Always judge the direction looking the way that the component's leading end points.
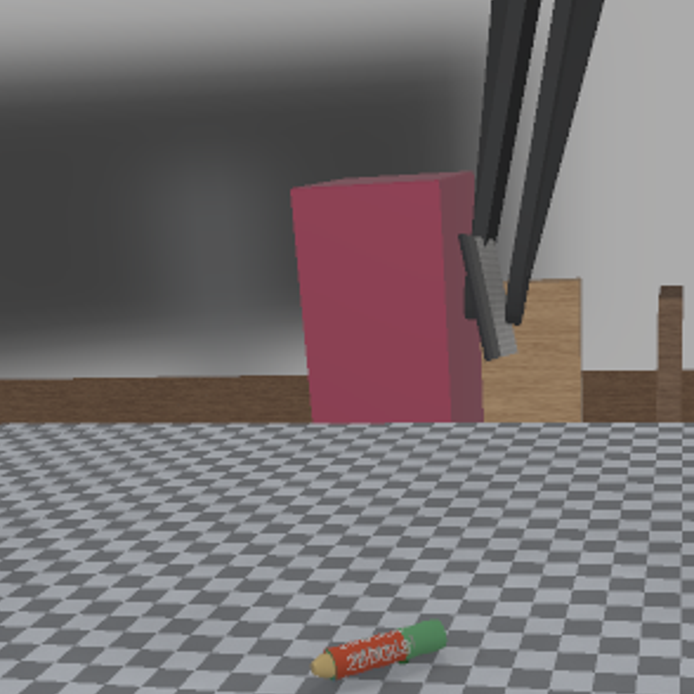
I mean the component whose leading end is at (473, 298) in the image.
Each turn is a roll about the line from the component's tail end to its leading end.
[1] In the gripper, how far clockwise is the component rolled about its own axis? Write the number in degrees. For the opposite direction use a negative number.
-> 20.2
